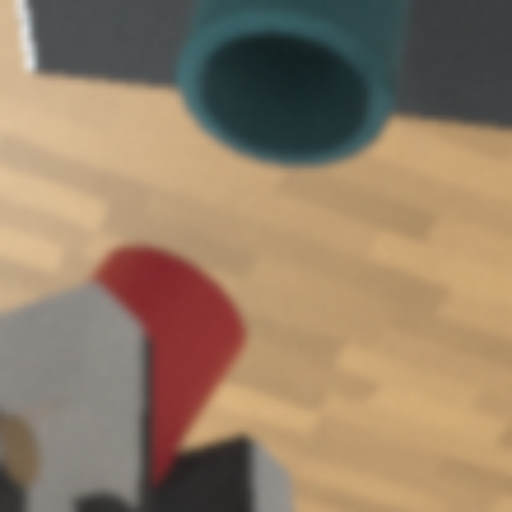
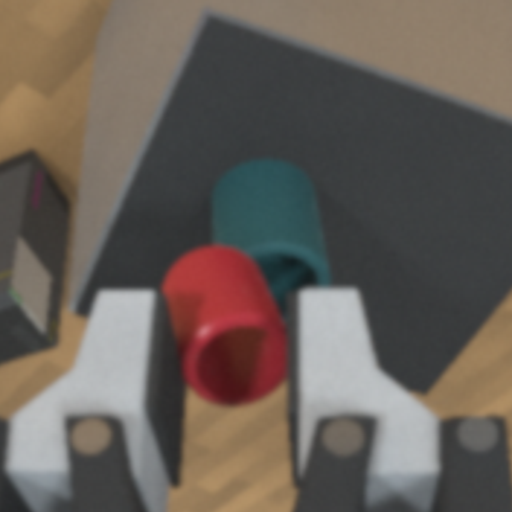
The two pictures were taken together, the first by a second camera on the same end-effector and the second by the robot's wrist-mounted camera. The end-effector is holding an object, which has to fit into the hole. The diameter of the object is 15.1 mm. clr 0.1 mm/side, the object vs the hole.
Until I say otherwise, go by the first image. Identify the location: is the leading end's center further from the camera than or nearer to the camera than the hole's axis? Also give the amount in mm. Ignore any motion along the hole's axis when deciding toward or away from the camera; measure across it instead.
15.9 mm further
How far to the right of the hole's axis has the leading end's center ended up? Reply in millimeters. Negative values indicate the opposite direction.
-5.2
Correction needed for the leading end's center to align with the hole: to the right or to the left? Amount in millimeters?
5.2 mm right
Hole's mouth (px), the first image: (283, 96)
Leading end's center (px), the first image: (172, 306)
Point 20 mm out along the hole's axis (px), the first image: (243, 272)
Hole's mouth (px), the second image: (273, 286)
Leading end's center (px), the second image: (212, 291)
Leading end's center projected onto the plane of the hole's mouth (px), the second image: (209, 231)
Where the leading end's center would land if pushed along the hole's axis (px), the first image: (200, 197)
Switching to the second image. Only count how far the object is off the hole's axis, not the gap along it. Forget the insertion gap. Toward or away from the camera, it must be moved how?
Away from the camera
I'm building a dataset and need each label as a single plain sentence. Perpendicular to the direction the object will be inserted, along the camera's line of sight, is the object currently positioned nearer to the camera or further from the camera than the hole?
It is positioned nearer to the camera.
